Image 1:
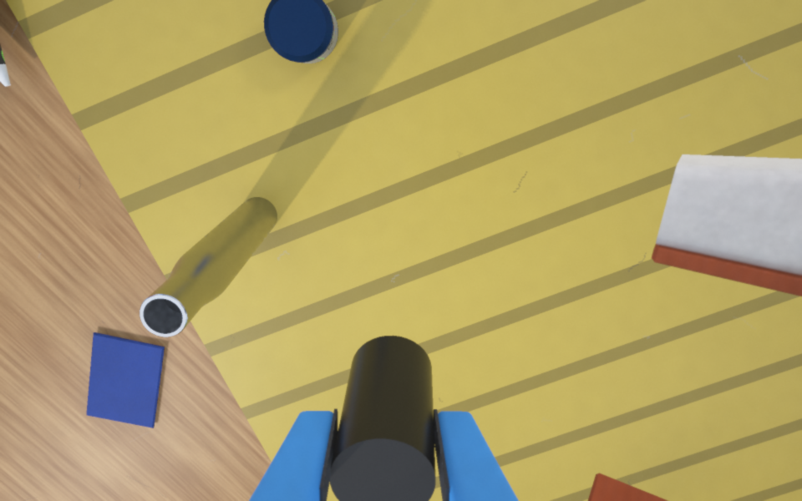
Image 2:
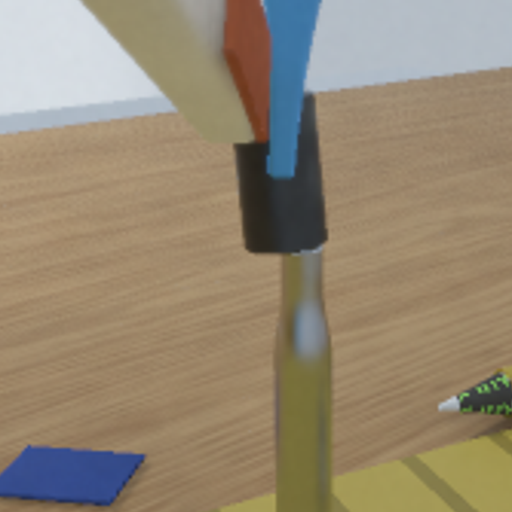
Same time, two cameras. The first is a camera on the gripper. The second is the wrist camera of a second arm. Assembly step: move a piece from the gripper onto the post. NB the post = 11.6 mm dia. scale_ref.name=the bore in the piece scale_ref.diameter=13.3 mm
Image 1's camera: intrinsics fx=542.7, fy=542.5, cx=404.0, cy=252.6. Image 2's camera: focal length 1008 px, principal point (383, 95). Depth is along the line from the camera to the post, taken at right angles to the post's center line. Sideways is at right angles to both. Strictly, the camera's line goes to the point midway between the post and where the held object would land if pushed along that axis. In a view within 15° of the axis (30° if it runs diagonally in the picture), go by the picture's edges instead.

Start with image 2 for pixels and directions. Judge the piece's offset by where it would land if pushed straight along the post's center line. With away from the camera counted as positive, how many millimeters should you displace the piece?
56.1 mm
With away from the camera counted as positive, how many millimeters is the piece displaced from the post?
-56.1 mm
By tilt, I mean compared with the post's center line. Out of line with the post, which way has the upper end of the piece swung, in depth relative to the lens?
Away from the lens
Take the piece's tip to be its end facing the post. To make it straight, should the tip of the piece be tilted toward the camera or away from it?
The tip should be tilted 3° away from the camera.
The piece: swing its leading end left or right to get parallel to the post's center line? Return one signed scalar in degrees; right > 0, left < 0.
-5
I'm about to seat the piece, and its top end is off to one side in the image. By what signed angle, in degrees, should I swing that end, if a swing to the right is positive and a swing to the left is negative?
5°
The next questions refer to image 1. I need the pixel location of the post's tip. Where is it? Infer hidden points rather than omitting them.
(163, 316)
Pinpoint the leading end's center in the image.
(391, 369)
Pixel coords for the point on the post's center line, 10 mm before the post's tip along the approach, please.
(145, 334)
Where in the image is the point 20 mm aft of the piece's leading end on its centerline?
(386, 433)
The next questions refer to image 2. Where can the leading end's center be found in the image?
(286, 243)
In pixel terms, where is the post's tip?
(301, 246)
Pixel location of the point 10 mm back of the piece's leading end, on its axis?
(281, 196)
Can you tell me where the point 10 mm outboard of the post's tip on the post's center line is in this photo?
(301, 210)
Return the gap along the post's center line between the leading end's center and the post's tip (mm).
18.3
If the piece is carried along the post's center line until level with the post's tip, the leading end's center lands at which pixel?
(287, 326)
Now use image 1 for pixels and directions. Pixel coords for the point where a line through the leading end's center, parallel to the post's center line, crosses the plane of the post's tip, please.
(391, 331)
